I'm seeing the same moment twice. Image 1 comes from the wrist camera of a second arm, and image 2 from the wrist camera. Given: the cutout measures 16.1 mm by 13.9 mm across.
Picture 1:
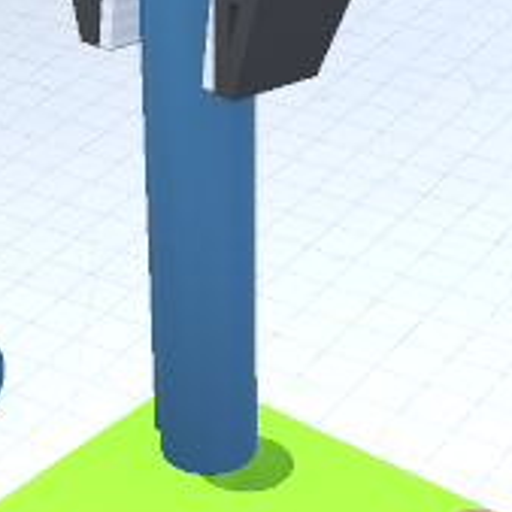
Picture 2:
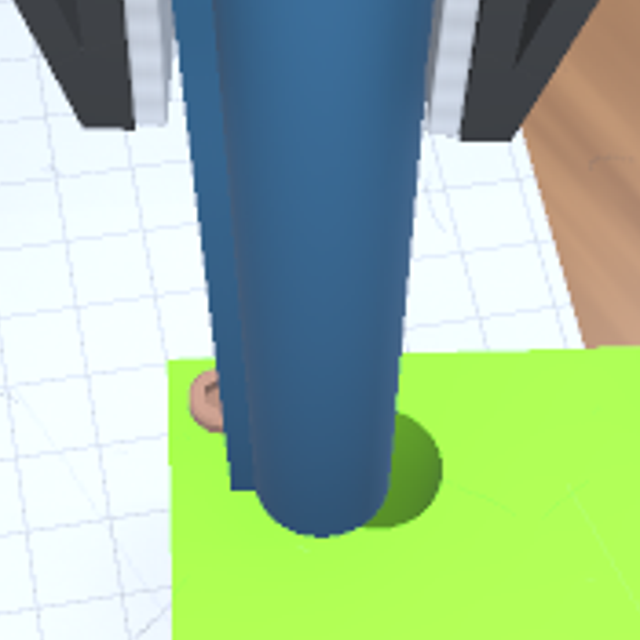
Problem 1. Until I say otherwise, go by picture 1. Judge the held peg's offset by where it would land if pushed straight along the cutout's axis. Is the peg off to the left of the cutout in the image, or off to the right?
It's off to the left.
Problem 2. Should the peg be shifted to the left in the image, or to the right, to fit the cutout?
It should be shifted to the right.
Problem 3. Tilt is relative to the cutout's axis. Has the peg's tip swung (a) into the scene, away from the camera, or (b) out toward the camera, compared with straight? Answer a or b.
b
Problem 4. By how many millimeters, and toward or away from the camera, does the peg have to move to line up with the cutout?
2.4 mm toward the camera.
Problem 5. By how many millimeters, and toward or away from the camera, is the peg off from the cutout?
2.4 mm away from the camera.
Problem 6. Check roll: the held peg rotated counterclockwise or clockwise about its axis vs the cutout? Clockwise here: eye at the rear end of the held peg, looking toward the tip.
clockwise
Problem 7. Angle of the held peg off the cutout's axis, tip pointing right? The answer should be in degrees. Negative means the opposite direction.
1.5
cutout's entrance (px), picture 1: [244, 462]
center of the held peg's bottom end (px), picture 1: [209, 449]
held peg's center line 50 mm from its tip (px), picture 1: [202, 129]
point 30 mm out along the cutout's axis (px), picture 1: [248, 282]
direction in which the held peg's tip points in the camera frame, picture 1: [0.06, 0.84, 0.55]
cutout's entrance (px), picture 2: [374, 467]
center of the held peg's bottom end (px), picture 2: [321, 477]
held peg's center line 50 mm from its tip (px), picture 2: [322, 151]
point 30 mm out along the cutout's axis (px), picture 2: [402, 303]
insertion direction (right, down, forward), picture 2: [-0.03, 0.35, 0.94]
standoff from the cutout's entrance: 0.6 mm
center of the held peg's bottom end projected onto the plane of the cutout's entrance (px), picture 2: [321, 479]
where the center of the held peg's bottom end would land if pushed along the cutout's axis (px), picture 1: [208, 452]
